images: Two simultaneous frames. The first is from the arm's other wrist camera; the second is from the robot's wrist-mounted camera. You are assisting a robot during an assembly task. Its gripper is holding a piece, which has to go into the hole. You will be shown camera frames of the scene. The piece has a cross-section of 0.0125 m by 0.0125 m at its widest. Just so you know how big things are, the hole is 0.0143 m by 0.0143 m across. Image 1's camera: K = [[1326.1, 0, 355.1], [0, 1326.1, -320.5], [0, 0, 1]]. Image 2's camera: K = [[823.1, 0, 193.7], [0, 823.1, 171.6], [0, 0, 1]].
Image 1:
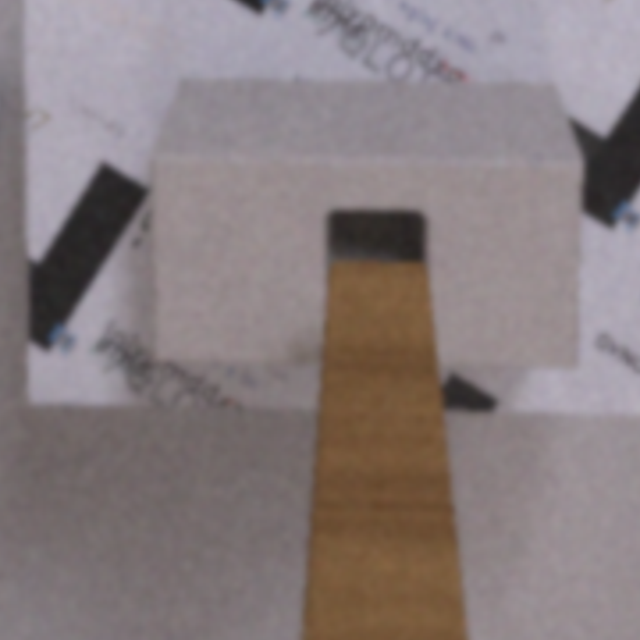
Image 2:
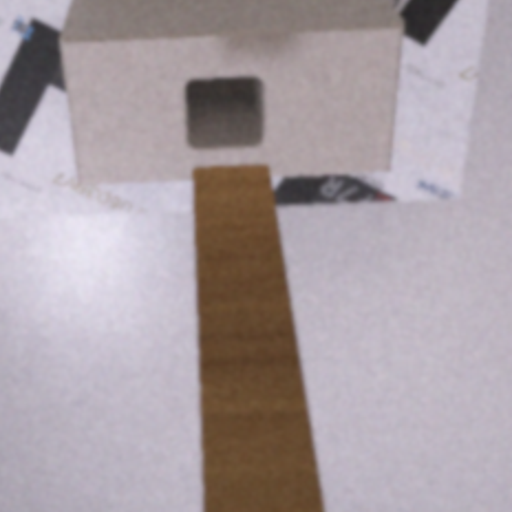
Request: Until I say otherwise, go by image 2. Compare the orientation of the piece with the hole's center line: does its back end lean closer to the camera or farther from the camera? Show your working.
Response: Tip at [231, 195]
50 mm back along its center line: [256, 460]
If it were straight, that would be at [259, 430]
The difference has a component of 31.5 px farther from the camera
At about 6.07 px/mm, that's 31.5 / 6.07 = 5.2 mm
Its back end leans asin(5.2 / 50) = 6° that way, so its tip points closer to the camera
=> Farther
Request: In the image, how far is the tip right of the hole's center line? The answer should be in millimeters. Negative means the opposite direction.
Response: -0.7
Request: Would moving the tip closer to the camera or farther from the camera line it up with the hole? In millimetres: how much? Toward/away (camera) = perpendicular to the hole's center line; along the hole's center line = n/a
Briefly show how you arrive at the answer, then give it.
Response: Image 2: tip at [231, 195], hole at [225, 113]
Image 1: tip at [378, 313], hole at [376, 259]
Let g be the gap along the axis, d the offset away from image 2's camera, and s the offset to the right in image 2
s ≈ -0.7 mm
In image 2 it looks 13.6 mm out along the axis: 0.44 g + 0.9 d = 13.6
In image 1 it looks 6.1 mm out along the axis: 0.47 g - 0.88 d + 0.08 s = 6.1
Solving: g = 21.6 mm, d = 4.5 mm
=> Closer, 4.5 mm
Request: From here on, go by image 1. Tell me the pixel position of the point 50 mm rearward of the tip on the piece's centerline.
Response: [382, 571]
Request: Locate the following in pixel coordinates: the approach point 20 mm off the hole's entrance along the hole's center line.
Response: [375, 341]
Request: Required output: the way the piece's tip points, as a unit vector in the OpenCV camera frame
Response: [0.01, 0.03, 1.00]
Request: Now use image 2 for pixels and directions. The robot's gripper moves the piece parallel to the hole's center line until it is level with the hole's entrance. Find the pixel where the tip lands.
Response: [224, 135]
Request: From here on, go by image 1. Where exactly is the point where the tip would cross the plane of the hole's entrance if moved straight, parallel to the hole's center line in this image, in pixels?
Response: [378, 228]
